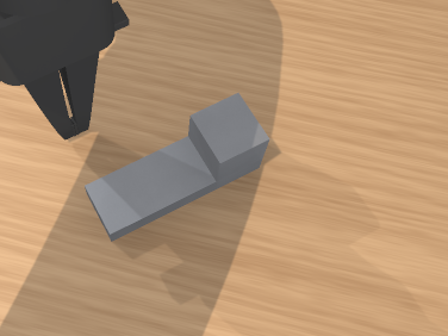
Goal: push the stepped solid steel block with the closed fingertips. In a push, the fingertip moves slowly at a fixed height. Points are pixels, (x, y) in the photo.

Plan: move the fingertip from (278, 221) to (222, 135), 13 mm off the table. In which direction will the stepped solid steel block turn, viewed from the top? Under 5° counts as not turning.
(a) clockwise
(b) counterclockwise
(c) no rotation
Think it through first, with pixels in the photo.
In the photo, it goes mostly up.
The center of mass is at (193, 162).
The push's line passes right of the center of mass.
Pushing up, right of the center of mass, turns it counterclockwise.
Answer: b
